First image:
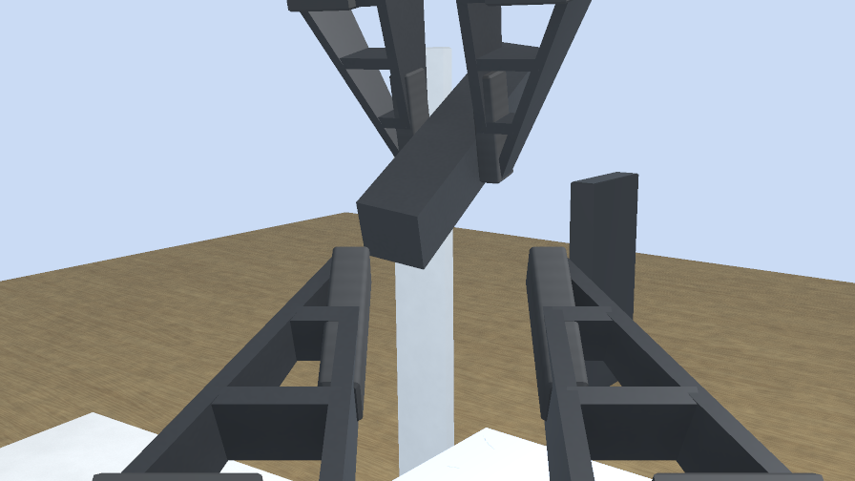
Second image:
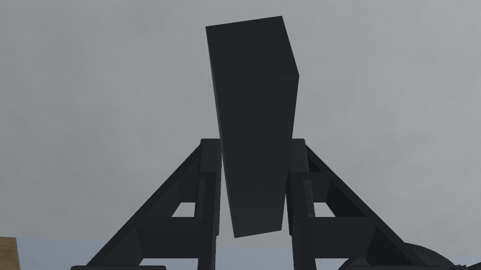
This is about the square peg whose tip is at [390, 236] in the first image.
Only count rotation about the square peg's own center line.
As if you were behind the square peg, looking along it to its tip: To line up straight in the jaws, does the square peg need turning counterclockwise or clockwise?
Clockwise
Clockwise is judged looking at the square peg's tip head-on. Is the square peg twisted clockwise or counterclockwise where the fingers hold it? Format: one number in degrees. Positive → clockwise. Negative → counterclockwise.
9
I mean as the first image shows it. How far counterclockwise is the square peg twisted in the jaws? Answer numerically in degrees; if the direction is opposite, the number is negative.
-9
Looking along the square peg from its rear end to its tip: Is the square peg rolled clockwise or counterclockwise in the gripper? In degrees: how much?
9 degrees counterclockwise
